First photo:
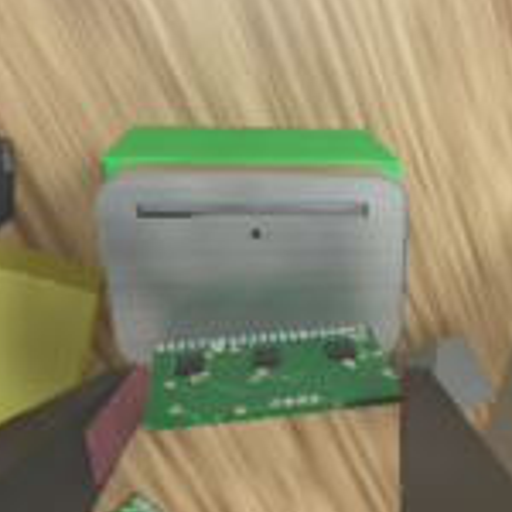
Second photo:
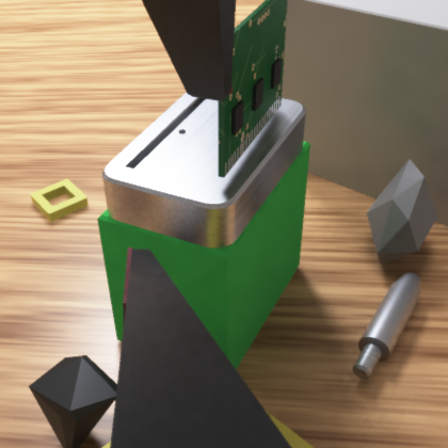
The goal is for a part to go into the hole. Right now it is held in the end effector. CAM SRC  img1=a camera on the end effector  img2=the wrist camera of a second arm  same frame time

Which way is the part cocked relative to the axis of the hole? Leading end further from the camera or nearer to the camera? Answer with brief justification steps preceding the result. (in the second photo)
Leading end at x=252, y=138
30 mm back along its center line: x=255, y=28
If it were straight, that would be at x=254, y=30
The difference has a component of 1.7 px further from the camera
At about 1.61 px/mm, that's 1.7 / 1.61 = 1.1 mm
Its rear end leans asin(1.1 / 30) = 2° that way, so its leading end points nearer to the camera
Final answer: nearer
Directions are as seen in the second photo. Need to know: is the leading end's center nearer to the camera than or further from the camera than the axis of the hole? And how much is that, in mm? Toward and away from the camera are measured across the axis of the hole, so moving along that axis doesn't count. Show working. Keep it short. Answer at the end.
The second photo: leading end at x=252, y=138, hole at x=169, y=129
The first photo: leading end at x=265, y=337, hole at x=254, y=211
Let g be the gap along the axis, d the offset away from the second photo's camera, and s the offset to the right in the second photo
s ≈ 23.1 mm
In the second photo it looks -4.2 mm out along the axis: 0.87 g + 0.49 d - 0.03 s = -4.2
In the first photo it looks 0.7 mm across the axis (right is positive): 0.9 d + 0.44 s = 0.7
Solving: g = 1.9 mm, d = -10.5 mm
Final answer: 10.5 mm nearer
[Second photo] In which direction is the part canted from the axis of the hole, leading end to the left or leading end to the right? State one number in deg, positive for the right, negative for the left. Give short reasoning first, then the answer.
Leading end at x=252, y=138
30 mm back along its center line: x=255, y=28
If it were straight, that would be at x=254, y=30
The difference has a component of 1.3 px to the right
At about 4.17 px/mm, that's 1.3 / 4.17 = 0.3 mm
Its rear end leans asin(0.3 / 30) = 1° that way, so its leading end points to the left
Final answer: -1
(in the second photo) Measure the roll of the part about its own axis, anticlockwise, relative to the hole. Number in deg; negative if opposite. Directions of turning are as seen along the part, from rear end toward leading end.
3
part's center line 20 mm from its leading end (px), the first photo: x=272, y=377
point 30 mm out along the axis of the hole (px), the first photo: x=257, y=254
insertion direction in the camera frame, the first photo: [-0.19, -0.42, 0.89]
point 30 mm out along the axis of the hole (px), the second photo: x=162, y=27
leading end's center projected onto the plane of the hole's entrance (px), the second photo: x=251, y=145
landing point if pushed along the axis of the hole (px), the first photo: x=265, y=333
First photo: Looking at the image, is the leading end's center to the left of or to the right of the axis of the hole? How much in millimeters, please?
0.5 mm right
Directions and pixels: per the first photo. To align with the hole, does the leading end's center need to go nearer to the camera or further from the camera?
nearer
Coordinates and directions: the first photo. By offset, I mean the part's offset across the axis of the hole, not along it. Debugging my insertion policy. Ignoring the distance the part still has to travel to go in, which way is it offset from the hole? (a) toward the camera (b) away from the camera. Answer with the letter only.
b
